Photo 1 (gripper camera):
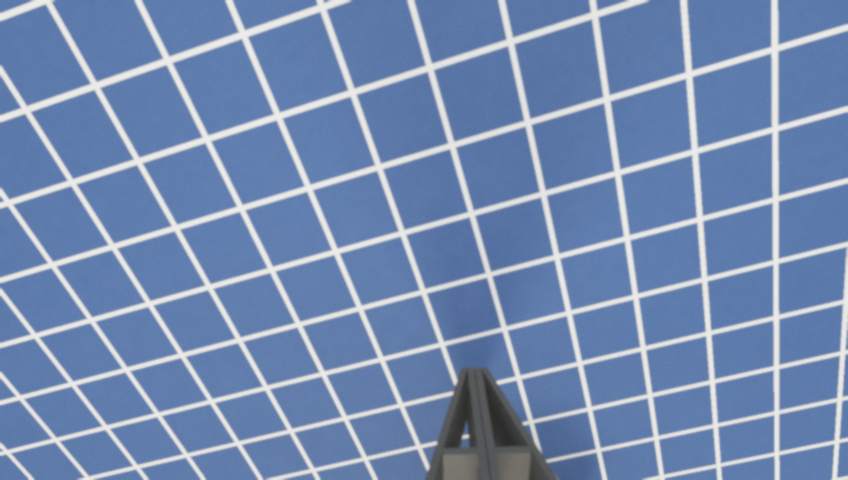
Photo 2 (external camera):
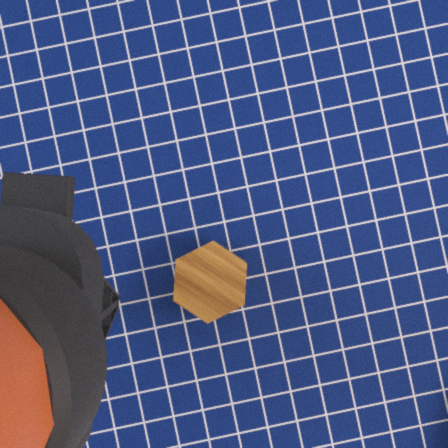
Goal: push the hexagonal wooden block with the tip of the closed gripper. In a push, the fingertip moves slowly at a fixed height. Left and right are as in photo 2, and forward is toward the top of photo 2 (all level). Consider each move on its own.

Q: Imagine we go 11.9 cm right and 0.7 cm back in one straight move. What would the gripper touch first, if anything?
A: The hexagonal wooden block

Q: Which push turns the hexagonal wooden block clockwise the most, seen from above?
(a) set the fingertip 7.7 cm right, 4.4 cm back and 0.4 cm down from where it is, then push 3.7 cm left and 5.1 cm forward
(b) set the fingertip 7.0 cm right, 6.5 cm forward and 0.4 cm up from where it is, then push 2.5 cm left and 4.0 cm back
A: (a)

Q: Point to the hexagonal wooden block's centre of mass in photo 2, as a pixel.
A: (210, 279)

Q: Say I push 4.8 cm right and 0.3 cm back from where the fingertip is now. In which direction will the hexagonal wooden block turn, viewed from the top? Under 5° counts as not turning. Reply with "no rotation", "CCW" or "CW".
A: CCW

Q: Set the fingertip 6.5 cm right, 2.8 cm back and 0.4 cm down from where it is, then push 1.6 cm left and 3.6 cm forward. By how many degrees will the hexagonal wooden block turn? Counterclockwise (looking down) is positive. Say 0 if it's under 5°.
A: -38
